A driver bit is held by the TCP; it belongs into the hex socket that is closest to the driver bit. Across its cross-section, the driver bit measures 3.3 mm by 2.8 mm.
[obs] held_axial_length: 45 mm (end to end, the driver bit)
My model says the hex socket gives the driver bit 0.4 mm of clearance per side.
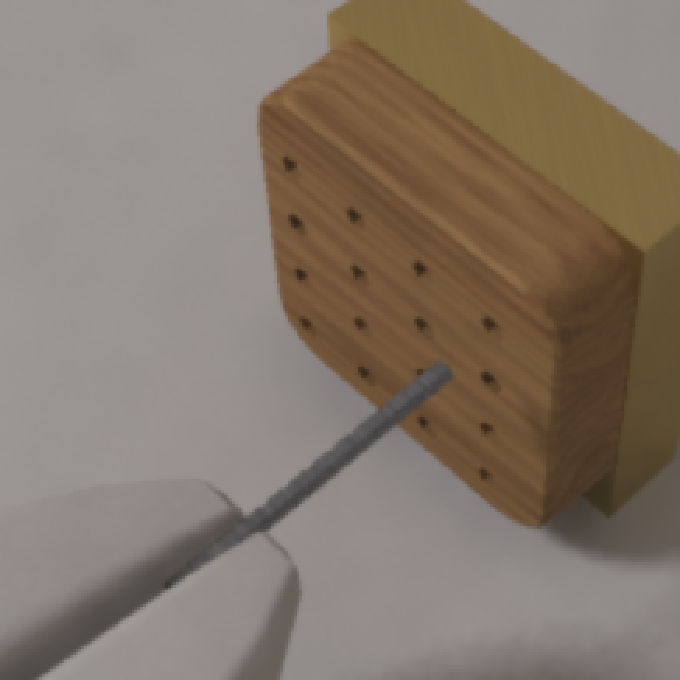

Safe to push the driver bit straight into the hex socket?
Yes. It's lined up and straight, so guide it straight in.
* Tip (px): (446,369)
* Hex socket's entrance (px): (493,329)
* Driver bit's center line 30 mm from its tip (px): (268,514)
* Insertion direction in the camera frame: [0.70, -0.59, 0.41]
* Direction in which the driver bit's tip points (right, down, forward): [0.70, -0.59, 0.41]
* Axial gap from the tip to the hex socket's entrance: 9 mm
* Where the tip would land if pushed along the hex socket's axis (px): (493,330)
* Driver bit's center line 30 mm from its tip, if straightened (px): (268,514)
